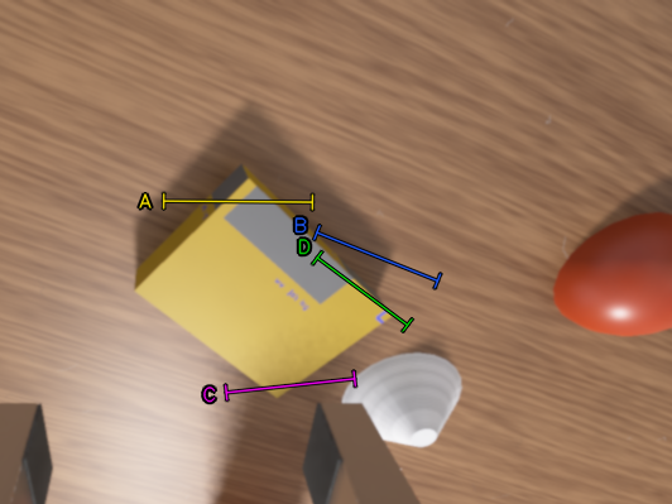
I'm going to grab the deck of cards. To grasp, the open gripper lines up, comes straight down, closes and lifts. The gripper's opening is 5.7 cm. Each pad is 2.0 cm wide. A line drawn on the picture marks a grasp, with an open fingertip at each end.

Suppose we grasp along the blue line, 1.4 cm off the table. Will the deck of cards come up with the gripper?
No
